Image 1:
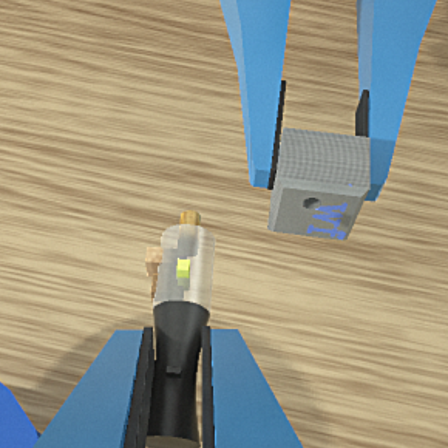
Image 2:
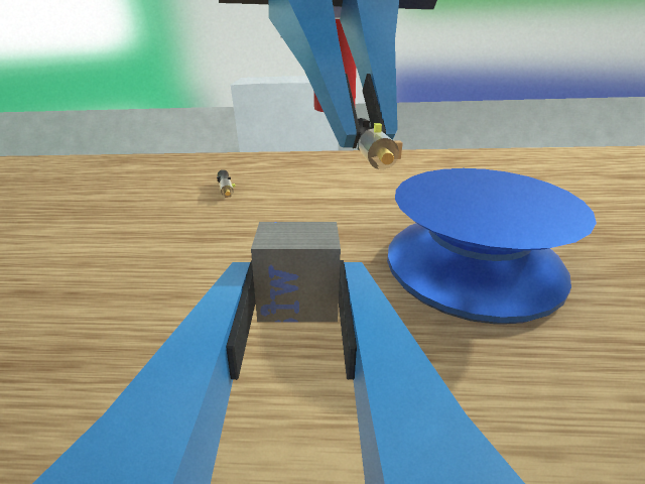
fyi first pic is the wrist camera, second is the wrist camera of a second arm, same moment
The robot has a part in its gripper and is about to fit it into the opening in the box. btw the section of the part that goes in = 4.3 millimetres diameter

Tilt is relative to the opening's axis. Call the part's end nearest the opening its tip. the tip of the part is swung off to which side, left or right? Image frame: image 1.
left

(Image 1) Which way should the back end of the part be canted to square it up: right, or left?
It should be canted left.

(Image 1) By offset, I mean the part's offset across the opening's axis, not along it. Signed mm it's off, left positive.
27.6 mm

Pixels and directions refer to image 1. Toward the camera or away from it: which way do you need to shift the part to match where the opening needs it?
Away

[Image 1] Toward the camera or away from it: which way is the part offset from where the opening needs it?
Toward
